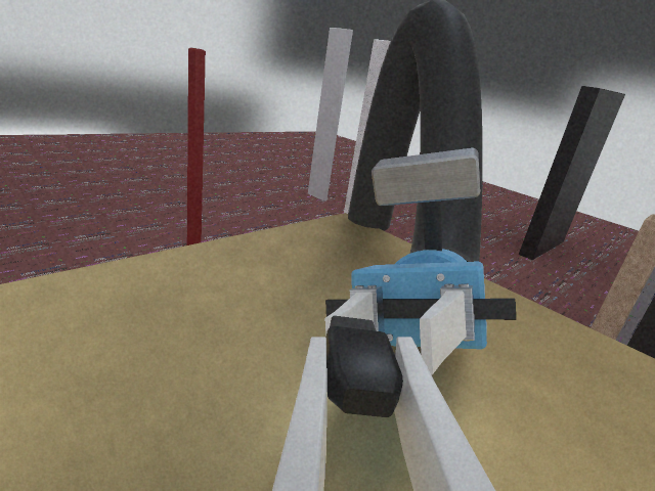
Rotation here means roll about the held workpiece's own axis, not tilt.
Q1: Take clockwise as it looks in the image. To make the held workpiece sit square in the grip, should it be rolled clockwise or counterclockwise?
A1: counterclockwise
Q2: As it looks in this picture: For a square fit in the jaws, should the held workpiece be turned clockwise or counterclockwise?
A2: counterclockwise
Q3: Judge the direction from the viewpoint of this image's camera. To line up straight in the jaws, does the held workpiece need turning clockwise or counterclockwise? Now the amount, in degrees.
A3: counterclockwise, 9 degrees
